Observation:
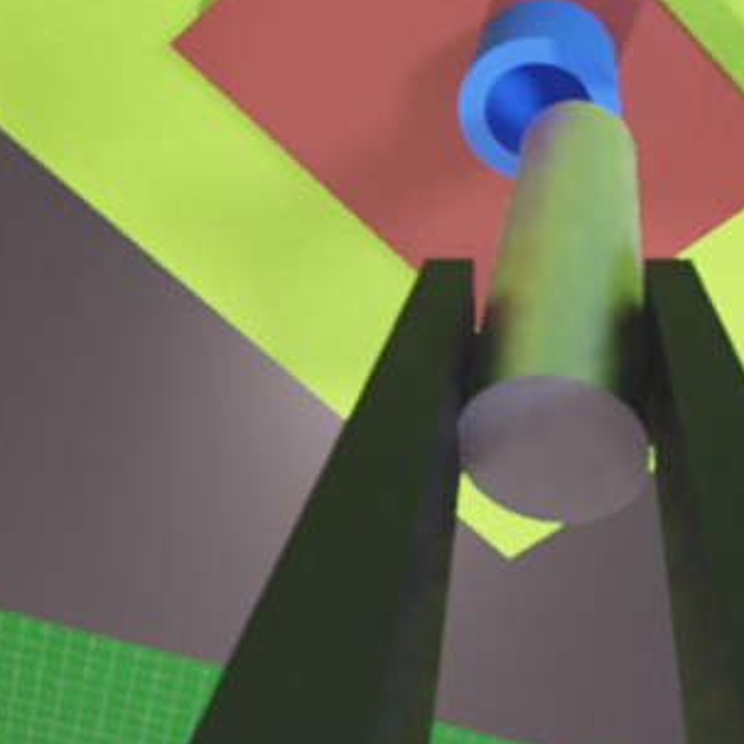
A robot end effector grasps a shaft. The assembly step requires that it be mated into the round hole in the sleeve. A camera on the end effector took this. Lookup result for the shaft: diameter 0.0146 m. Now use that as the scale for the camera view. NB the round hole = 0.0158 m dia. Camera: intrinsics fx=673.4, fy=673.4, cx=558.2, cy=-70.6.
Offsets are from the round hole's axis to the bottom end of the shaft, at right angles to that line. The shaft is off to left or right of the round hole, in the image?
Right

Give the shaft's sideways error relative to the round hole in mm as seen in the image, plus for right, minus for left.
+5.6 mm

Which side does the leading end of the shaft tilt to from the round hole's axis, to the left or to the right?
right

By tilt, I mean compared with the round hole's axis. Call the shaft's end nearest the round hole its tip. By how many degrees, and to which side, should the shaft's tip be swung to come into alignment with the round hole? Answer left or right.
2 degrees, left

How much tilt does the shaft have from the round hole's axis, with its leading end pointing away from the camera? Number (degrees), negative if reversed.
-1
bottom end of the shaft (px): (577, 151)
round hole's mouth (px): (538, 112)
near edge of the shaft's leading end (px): (581, 101)
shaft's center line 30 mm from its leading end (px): (559, 357)
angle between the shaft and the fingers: 5 degrees
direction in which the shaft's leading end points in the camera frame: [0.08, -0.27, 0.96]
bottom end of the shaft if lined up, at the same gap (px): (533, 154)
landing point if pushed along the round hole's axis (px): (578, 109)
